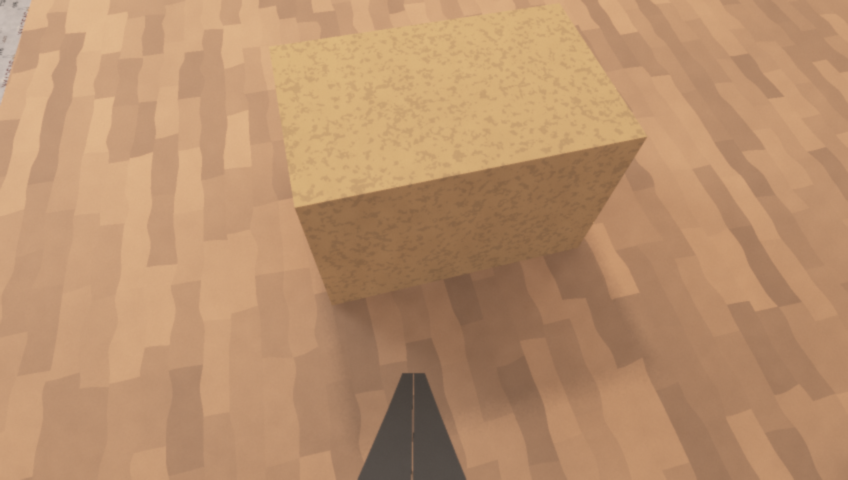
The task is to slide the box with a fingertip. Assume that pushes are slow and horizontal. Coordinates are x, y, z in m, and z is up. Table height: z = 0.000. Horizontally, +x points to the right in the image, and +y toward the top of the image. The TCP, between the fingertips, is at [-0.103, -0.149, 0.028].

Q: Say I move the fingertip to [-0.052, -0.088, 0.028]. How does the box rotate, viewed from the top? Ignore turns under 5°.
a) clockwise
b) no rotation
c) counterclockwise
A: c

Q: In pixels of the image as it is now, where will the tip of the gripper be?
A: [576, 193]
